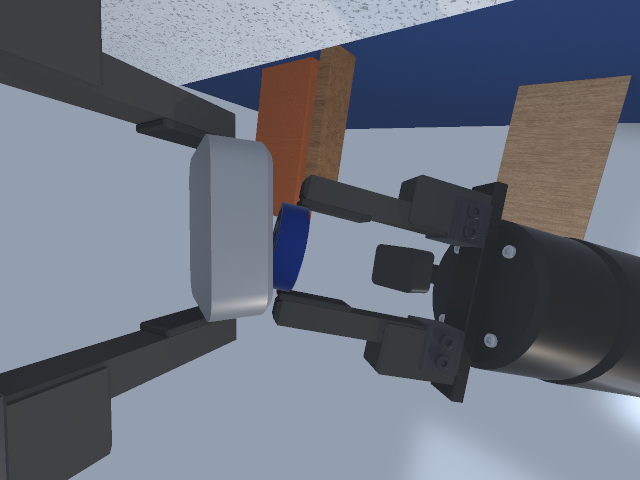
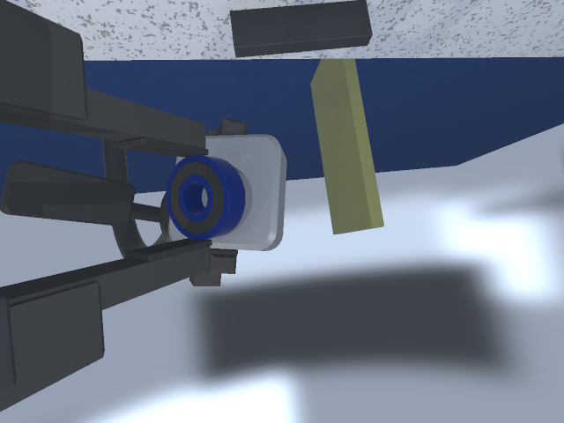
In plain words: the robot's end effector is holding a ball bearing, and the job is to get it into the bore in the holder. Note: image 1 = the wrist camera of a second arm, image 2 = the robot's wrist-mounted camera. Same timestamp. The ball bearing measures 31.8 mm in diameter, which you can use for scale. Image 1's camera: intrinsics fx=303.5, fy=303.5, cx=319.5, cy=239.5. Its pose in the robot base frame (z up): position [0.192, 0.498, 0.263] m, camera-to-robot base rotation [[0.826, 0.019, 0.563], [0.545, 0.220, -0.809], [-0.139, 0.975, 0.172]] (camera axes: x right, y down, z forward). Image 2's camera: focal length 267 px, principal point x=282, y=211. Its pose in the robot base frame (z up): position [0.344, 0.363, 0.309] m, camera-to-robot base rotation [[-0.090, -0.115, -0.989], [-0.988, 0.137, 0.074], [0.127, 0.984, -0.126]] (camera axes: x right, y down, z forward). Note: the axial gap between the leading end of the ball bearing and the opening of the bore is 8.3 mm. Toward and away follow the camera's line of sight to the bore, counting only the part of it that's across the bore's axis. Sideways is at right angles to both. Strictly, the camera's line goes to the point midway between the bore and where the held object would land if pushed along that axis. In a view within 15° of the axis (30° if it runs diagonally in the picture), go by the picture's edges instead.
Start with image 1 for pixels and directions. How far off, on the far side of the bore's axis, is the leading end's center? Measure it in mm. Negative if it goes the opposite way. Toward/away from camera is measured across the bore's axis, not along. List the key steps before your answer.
Image 1: leading end at x=272, y=243, bore at x=252, y=242
Image 2: leading end at x=212, y=197, bore at x=216, y=199
Let g be the gap along the axis, d the offset away from image 1's camera, and s the offset downward in image 1
s ≈ 0.8 mm
In image 1 it looks 7.3 mm out along the axis: 0.96 g - 0.28 d = 7.3
In image 2 it looks 1.7 mm out along the axis: 0.45 g - 0.84 d - 0.3 s = 1.7
Solving: g = 8.2 mm, d = 2.1 mm
So: 2.1

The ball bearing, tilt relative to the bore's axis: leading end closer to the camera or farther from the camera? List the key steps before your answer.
Leading end at x=272, y=243
10 mm back along its center line: x=299, y=249
If it were straight, that would be at x=297, y=243
The difference has a component of 3.0 px closer to the camera
At about 1.11 px/mm, that's 3.0 / 1.11 = 2.7 mm
Its rear end leans asin(2.7 / 10) = 16° that way, so its leading end points farther from the camera
So: Farther

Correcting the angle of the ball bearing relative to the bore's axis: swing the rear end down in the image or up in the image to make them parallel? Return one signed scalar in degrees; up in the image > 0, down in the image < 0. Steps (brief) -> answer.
Leading end at x=272, y=243
10 mm back along its center line: x=299, y=249
If it were straight, that would be at x=297, y=243
The difference has a component of 6.5 px down in the image
At about 2.63 px/mm, that's 6.5 / 2.63 = 2.5 mm
Its rear end leans asin(2.5 / 10) = 14° that way, so its leading end points up in the image
So: 14
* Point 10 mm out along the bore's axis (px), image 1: x=279, y=241
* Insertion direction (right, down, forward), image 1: [-0.88, 0.02, -0.48]
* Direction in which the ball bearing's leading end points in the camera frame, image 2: [0.46, -0.07, 0.89]
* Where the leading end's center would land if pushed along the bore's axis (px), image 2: x=221, y=201
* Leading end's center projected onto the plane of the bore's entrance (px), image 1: x=250, y=244
